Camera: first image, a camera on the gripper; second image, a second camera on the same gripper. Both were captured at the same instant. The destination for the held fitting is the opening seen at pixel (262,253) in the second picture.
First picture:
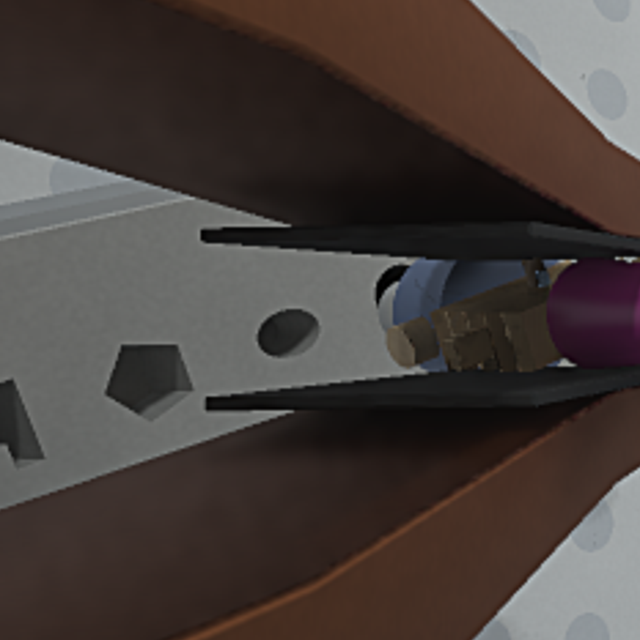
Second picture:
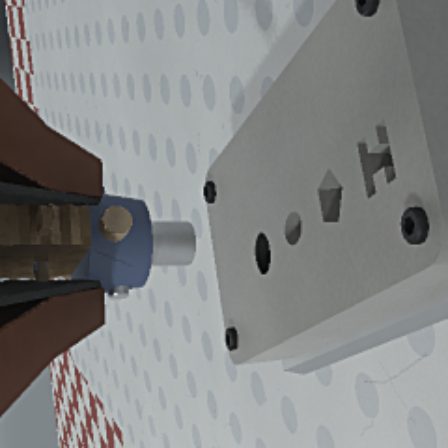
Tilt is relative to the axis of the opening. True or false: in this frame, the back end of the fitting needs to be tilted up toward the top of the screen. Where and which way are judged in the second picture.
False
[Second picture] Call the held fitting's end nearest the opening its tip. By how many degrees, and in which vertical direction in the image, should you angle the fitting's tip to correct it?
3.1° up
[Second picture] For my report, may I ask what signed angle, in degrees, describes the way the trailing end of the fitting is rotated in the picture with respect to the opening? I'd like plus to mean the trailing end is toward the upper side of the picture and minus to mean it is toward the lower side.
+3.1°
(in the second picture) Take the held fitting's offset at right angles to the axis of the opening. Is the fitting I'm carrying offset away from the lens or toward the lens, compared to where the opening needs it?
It's offset toward the lens.
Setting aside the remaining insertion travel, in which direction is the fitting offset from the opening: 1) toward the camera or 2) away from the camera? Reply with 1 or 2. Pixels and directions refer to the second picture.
1
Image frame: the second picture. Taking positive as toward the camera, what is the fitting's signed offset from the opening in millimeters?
+12.4 mm
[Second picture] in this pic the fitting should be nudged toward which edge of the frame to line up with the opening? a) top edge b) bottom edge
b
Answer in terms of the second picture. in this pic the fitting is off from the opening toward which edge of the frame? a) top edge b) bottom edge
a
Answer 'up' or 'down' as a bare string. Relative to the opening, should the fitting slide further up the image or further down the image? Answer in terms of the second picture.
down
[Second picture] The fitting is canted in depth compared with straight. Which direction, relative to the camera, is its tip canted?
Away from the camera
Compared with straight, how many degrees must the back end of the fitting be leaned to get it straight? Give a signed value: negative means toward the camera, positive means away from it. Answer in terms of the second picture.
+3.1°
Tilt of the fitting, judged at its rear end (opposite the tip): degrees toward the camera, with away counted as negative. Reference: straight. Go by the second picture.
3.1°
